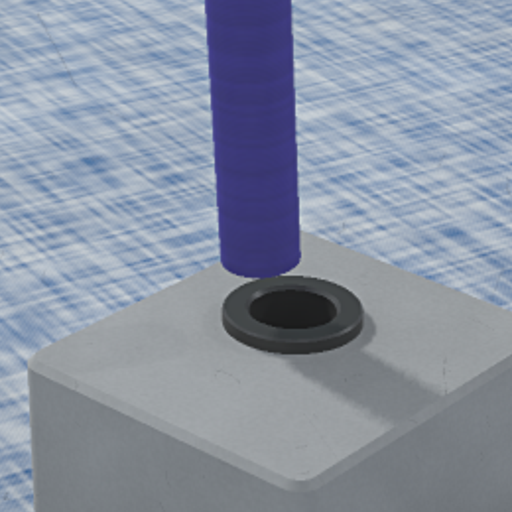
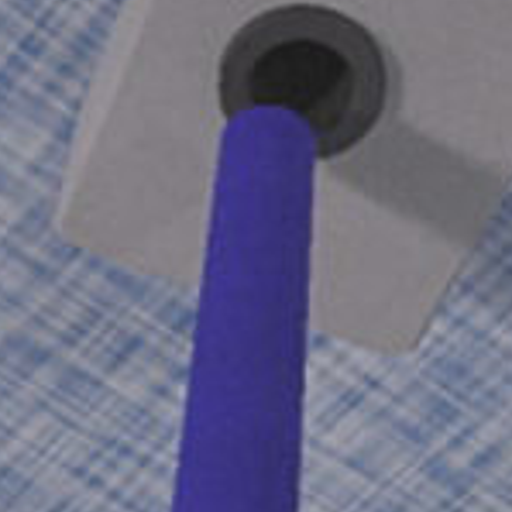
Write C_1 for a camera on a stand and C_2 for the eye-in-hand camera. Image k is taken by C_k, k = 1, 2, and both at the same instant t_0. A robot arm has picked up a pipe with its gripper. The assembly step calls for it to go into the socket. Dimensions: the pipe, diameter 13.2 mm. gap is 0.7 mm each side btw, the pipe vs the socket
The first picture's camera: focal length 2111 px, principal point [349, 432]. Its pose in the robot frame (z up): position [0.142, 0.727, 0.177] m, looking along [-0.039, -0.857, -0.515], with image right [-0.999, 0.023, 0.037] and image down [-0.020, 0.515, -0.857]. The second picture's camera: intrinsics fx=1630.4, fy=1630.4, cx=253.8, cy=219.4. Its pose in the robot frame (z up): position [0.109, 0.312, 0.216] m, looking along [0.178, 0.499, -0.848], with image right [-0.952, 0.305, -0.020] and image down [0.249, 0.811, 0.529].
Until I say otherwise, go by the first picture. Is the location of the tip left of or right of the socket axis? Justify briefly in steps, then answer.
Tip at [260, 258], socket at [293, 306]
Gap along the axis ≈ 9.9 mm
Pushed straight in, it lands at [259, 311]
Its miss has a component of 33.2 px left
Scale that way ≈ 6.0 px/mm
Offset = 33.2 / 6.0 = 5.5 mm
=> left

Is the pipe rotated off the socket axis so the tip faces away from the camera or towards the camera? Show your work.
If it were straight, the pipe would be seen about 64° from end-on
It's seen about 60° from end-on
Its rear end leans 64 - 60 = 4° towards the camera, so its tip points away from the camera
=> away

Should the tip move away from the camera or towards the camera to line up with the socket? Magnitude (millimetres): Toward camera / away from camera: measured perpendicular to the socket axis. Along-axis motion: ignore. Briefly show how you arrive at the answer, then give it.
The first picture: tip at [260, 258], socket at [293, 306]
The second picture: tip at [267, 147], socket at [301, 89]
Let g be the gap along the axis, d the offset away from the first picture's camera, and s the offset to the right in the first picture
s ≈ -5.5 mm
In the first picture it looks 7.8 mm out along the axis: 0.89 g + 0.46 d = 7.8
In the second picture it looks 7.7 mm out along the axis: 0.46 g - 0.85 d - 0.25 s = 7.7
Solving: g = 9.9 mm, d = -2.1 mm
=> away, 2.1 mm

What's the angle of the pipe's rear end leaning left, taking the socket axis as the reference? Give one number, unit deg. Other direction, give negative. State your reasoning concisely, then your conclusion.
Tip at [260, 258]
30 mm back along its center line: [252, 90]
If it were straight, that would be at [263, 85]
The difference has a component of 10.9 px left
At about 6.4 px/mm, that's 10.9 / 6.4 = 1.7 mm
Its rear end leans asin(1.7 / 30) = 3° that way, so its tip points right
=> 3
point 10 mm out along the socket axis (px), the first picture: [294, 252]
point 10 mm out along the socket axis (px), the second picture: [302, 124]
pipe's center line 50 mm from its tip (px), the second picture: [245, 395]
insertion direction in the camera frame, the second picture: [0.02, -0.53, 0.85]
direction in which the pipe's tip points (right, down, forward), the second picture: [0.06, -0.59, 0.81]
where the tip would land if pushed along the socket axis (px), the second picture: [268, 112]
